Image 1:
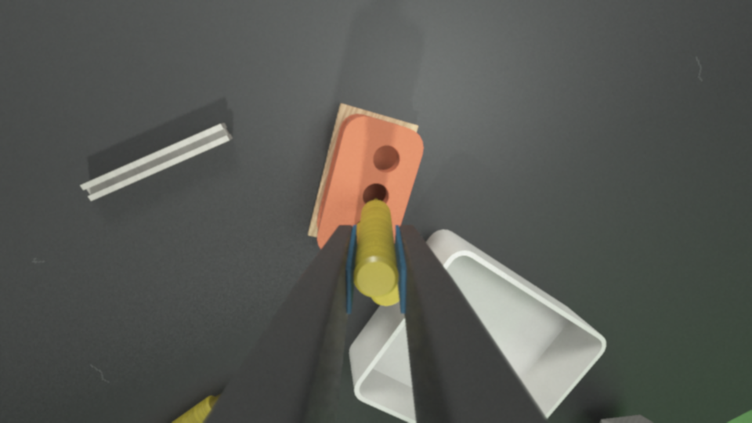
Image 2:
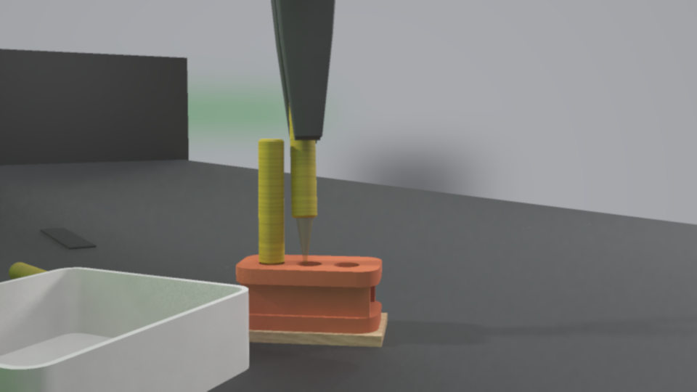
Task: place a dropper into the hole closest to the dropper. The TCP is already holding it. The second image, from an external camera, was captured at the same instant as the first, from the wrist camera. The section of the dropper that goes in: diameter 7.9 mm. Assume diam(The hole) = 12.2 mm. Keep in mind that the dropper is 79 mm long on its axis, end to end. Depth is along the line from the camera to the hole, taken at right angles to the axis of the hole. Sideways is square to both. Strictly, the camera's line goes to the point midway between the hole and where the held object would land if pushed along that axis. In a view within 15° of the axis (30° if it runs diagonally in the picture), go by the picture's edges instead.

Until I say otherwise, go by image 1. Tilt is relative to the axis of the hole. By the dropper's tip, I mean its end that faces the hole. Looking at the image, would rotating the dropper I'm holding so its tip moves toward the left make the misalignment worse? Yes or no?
No
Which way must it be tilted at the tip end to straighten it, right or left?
left
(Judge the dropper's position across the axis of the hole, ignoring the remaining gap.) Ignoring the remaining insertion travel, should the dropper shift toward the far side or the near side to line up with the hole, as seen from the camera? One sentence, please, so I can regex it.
It should shift toward the near side.
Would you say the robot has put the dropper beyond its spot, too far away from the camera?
Yes
